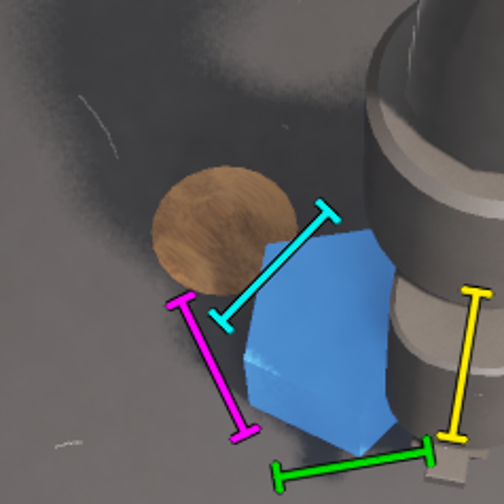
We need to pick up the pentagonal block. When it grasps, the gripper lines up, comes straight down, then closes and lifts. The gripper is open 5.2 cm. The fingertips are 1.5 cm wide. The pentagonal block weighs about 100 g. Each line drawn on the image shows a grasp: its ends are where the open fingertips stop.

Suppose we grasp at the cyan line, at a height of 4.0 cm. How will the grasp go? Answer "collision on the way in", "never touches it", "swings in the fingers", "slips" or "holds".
never touches it
